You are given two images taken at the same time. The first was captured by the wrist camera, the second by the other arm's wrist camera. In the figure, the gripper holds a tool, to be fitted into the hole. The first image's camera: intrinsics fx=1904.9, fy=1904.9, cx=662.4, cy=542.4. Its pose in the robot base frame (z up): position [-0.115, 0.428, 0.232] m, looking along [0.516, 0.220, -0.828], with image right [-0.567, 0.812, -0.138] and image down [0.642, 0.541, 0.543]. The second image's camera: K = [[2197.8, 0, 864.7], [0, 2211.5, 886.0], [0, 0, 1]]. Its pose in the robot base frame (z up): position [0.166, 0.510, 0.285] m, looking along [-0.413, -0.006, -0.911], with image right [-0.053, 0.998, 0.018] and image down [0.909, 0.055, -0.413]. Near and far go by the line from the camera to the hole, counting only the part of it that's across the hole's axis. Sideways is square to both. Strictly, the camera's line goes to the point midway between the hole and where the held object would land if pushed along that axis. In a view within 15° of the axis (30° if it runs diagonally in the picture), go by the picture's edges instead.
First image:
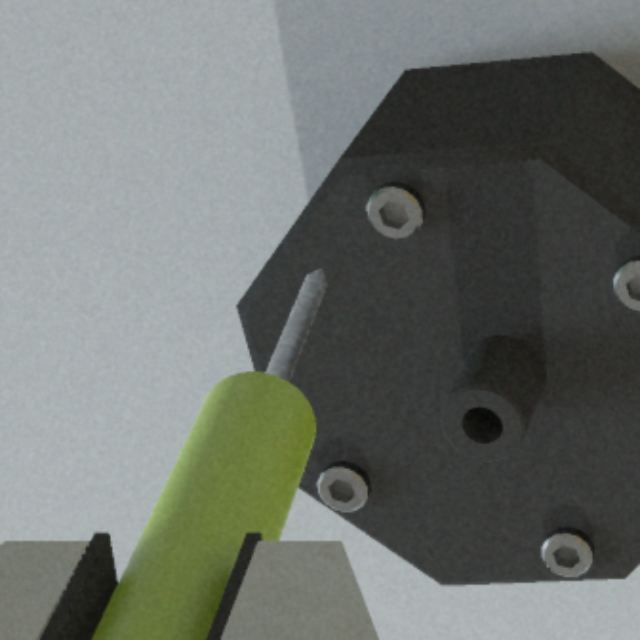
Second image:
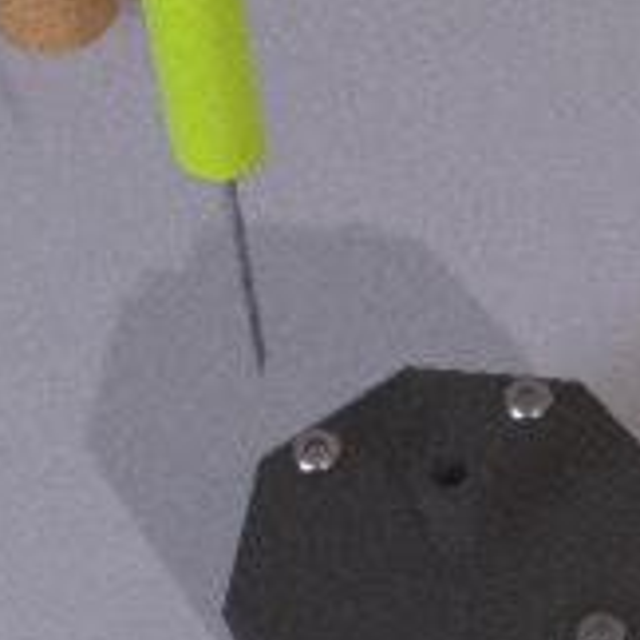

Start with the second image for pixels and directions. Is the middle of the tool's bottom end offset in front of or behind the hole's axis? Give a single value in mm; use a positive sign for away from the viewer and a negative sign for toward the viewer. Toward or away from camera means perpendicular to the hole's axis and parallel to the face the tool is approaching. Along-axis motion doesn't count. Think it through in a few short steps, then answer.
The second image: tip at (260, 375), hole at (450, 472)
The first image: tip at (321, 269), hole at (482, 425)
Let g be the gap along the axis, d the offset away from the second image's camera, and s the offset to the right in the second image
s ≈ -19.4 mm
In the second image it looks 17.2 mm out along the axis: 0.59 g + 0.81 d + 0.05 s = 17.2
In the first image it looks -8.3 mm out along the axis: 0.54 g - 0.83 d - 0.16 s = -8.3
Solving: g = 6.3 mm, d = 17.8 mm
So: 17.8
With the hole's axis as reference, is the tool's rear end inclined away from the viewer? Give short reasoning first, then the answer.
Tip at (260, 375)
50 mm back along its center line: (202, 50)
If it were straight, that would be at (153, 87)
The difference has a component of 27.6 px away from the viewer
At about 6.9 px/mm, that's 27.6 / 6.9 = 4.0 mm
Its rear end leans asin(4.0 / 50) = 5° that way, so its tip points toward the viewer
So: Yes
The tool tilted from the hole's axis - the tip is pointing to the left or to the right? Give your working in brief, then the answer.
Tip at (260, 375)
50 mm back along its center line: (202, 50)
If it were straight, that would be at (153, 87)
The difference has a component of 57.6 px to the right
At about 9.32 px/mm, that's 57.6 / 9.32 = 6.2 mm
Its rear end leans asin(6.2 / 50) = 7° that way, so its tip points to the left
So: Left
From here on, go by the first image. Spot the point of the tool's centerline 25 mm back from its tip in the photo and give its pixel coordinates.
(281, 368)
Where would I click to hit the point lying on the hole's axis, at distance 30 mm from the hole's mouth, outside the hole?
(419, 569)
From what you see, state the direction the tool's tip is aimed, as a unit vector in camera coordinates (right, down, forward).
[0.00, -0.50, 0.86]
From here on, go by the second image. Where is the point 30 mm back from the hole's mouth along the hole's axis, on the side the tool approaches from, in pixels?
(410, 322)
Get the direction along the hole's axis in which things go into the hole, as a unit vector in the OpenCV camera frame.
[-0.02, 0.41, 0.91]
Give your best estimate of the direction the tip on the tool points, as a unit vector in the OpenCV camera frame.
[-0.11, 0.51, 0.85]
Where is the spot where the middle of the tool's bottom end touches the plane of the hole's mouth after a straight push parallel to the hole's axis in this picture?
(271, 404)
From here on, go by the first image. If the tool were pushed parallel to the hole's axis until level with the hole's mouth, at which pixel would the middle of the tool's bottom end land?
(337, 246)
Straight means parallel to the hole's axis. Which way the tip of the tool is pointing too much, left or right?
It points too much to the left.
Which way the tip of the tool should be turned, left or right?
It should be turned to the right.
